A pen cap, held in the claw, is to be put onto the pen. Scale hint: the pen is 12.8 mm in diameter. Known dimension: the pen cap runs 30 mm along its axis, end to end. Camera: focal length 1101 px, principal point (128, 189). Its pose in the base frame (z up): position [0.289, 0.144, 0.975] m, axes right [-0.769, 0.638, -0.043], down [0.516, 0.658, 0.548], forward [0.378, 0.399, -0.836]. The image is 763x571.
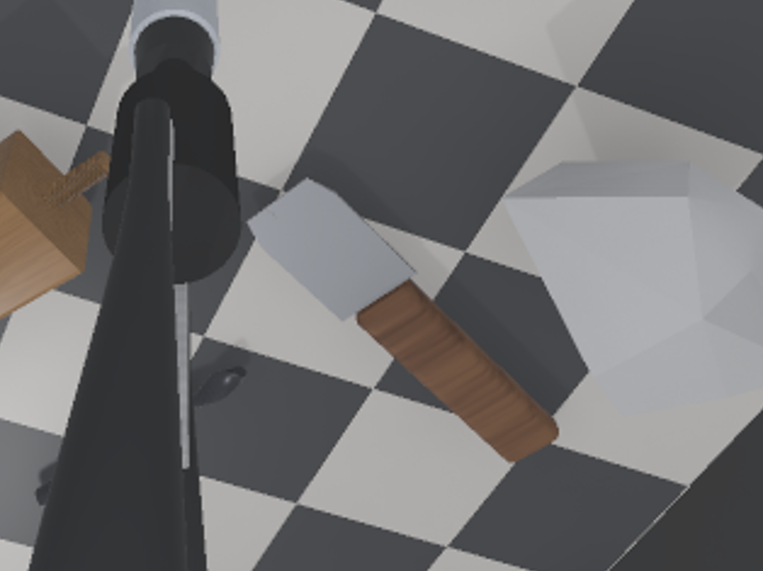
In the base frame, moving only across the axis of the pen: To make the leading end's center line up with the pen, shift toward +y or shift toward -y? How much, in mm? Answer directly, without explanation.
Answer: 0.7 mm +y
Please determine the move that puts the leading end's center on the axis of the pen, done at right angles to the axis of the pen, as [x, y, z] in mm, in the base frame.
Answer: [0.8, 0.7, 0.0]
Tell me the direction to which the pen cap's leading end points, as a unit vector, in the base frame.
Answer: [0.06, 0.08, -1.00]
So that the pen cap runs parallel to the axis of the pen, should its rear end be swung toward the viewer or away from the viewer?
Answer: Away
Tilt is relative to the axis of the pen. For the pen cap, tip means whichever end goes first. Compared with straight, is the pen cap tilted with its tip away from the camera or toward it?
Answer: It's tilted with its tip away from the camera.
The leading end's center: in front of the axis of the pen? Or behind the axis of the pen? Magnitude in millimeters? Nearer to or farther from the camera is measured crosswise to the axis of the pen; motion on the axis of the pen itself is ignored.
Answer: 1.1 mm in front
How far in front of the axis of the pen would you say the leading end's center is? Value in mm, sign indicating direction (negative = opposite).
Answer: 1.1
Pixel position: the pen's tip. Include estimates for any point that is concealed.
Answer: (173, 94)
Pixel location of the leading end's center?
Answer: (174, 120)
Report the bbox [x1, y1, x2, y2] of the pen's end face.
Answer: [160, 82, 186, 105]
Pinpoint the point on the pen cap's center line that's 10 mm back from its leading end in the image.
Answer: (173, 151)
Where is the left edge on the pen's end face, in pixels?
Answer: (160, 93)
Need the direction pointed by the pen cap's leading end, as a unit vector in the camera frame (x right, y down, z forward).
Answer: [0.05, -0.46, 0.89]
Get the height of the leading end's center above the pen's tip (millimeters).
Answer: 9.8
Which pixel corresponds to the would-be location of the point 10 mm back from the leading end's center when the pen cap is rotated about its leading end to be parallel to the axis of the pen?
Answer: (173, 157)
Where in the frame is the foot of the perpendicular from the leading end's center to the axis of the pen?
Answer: (172, 127)
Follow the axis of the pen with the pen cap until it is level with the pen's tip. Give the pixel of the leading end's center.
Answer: (174, 87)
